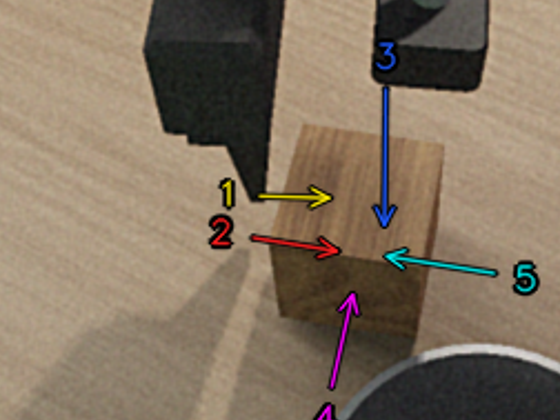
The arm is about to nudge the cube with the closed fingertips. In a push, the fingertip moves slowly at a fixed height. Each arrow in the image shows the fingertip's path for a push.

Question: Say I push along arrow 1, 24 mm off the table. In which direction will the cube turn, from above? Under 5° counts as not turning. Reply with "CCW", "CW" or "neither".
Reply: CW
